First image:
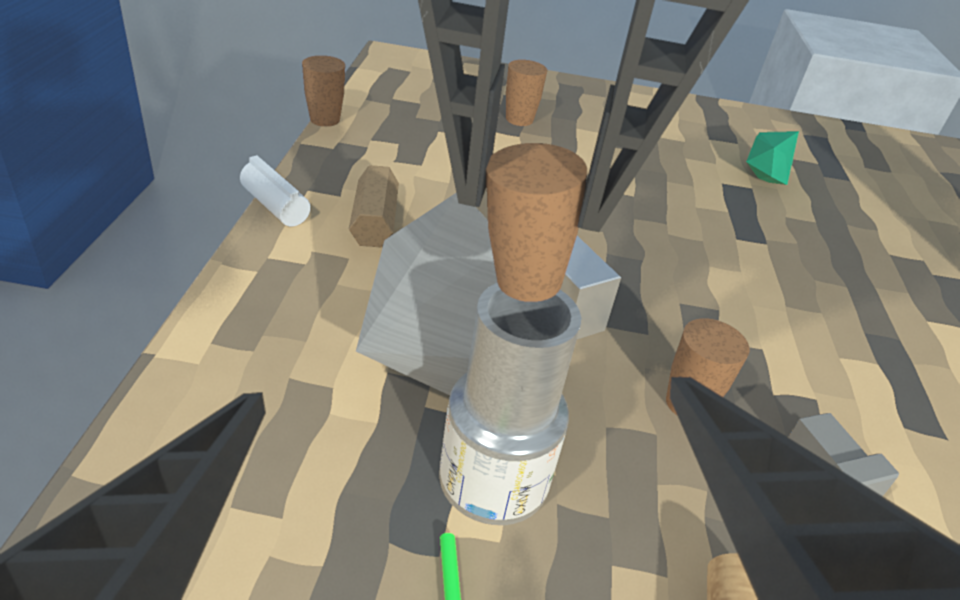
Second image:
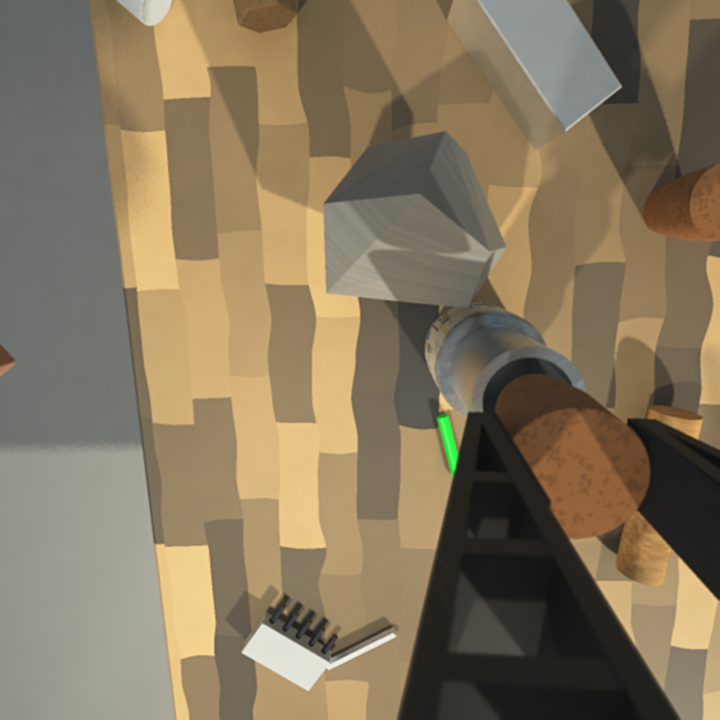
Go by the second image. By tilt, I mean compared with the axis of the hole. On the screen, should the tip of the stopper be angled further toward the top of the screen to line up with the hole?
No

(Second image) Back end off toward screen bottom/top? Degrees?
Toward screen bottom, 1.6°

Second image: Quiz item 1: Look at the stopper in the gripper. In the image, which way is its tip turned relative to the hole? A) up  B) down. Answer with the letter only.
A

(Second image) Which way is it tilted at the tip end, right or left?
right

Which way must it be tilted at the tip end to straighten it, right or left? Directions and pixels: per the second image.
left

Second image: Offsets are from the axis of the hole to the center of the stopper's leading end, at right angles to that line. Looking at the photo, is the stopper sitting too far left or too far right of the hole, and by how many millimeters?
Too far left, 2.0 mm

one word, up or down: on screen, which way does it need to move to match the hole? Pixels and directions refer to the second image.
down

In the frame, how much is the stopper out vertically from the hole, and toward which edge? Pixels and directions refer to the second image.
1.2 mm, toward the top edge
